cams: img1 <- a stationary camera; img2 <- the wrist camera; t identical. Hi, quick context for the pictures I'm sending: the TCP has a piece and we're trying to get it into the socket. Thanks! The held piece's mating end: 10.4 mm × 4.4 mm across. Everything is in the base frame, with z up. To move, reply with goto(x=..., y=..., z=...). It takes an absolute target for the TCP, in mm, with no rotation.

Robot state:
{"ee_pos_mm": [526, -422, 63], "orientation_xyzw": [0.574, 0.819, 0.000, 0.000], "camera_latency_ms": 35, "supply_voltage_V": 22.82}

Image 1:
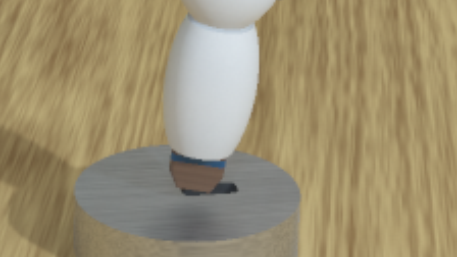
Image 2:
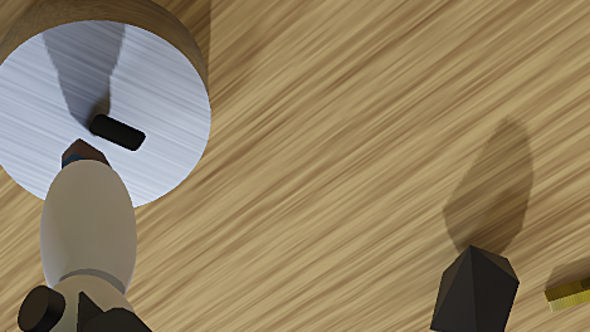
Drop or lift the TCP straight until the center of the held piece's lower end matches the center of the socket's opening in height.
goto(x=526, y=-422, z=60)
